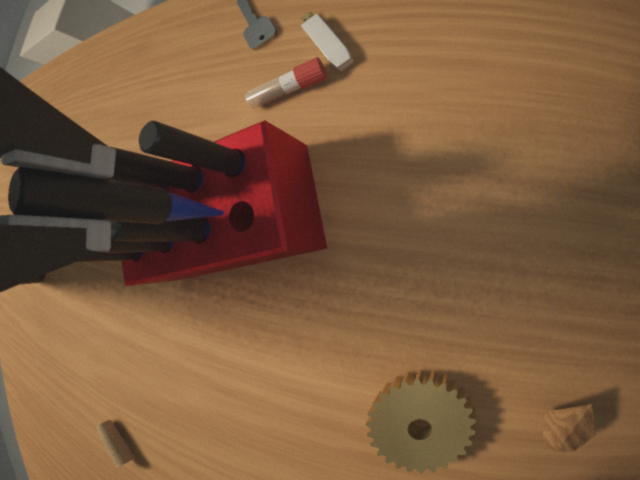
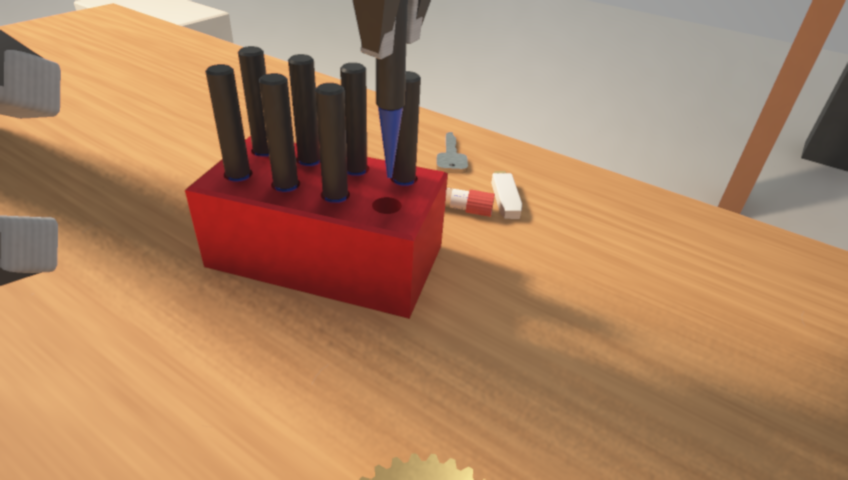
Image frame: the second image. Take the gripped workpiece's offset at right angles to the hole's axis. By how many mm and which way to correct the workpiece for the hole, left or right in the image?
0.9 mm left
